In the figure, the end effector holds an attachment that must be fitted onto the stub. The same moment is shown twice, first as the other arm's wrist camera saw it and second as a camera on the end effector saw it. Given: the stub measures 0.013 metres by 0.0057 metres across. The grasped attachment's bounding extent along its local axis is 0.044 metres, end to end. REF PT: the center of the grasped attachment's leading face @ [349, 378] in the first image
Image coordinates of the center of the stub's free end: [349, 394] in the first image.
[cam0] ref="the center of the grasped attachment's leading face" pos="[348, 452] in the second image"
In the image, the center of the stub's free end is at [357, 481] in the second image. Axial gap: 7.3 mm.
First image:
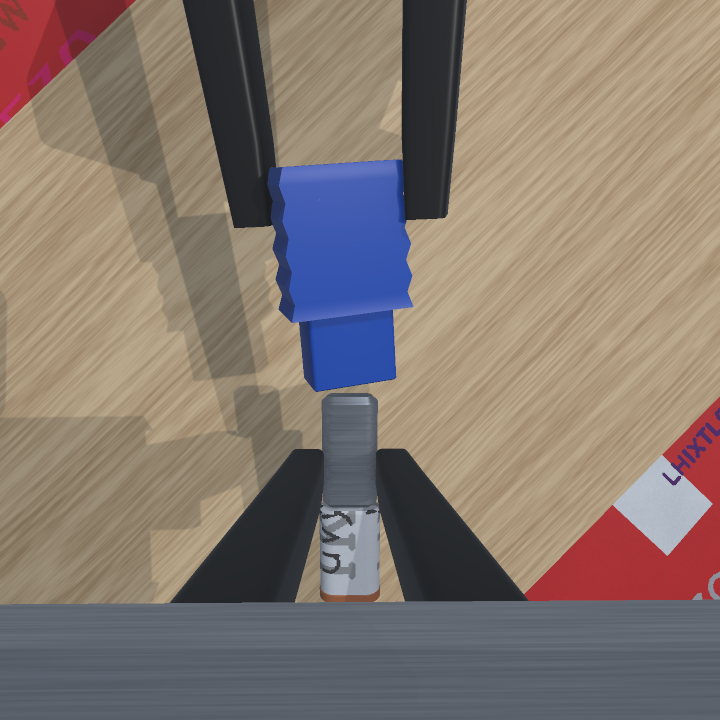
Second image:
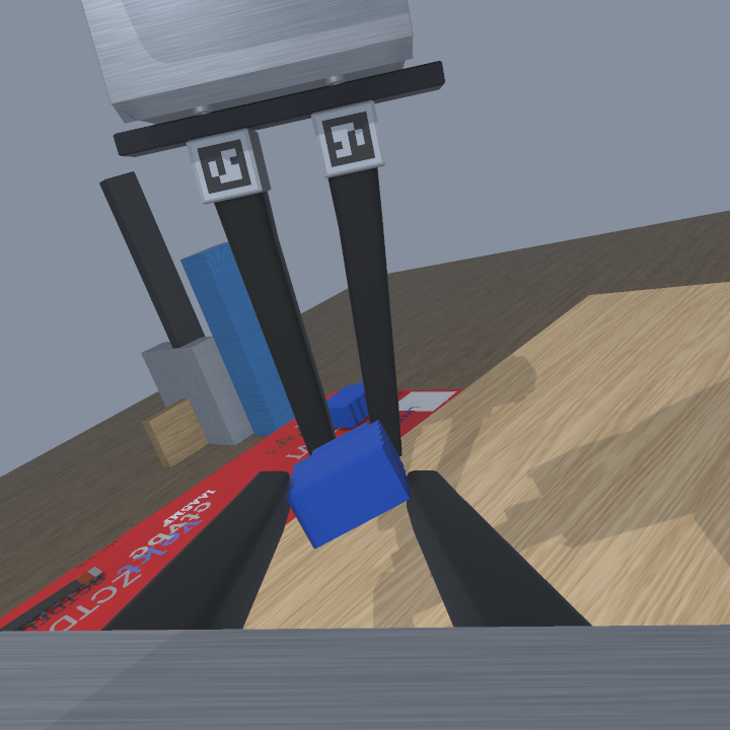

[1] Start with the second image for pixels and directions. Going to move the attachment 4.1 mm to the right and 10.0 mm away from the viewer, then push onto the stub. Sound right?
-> Not yet. Swing the attachment's rear end 3° to the left and 2° away from the viewer, pivoting on its leading end. Twist it 17° clockwise, as seen from its rear end. Then make that move, and slide it straight on.
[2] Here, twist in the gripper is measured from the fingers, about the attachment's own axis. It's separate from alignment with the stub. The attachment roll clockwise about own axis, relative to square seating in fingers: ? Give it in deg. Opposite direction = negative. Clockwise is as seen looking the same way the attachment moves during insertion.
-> -28
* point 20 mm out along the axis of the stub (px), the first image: [349, 309]
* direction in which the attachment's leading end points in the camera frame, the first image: [0.06, 0.96, 0.29]
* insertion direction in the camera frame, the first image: [0.00, 0.96, 0.27]
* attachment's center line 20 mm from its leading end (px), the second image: [348, 470]
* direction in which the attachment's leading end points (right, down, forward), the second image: [-0.02, -0.10, 0.99]
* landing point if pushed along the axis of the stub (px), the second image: [350, 445]
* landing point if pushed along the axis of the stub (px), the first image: [349, 411]
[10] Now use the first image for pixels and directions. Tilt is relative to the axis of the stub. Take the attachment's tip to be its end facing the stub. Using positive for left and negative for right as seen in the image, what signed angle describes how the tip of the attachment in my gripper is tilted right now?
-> -4°
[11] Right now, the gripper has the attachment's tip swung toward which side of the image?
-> Right
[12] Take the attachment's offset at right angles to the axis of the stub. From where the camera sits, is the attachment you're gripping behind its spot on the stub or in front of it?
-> In front
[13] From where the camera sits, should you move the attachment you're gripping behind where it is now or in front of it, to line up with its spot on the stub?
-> Behind
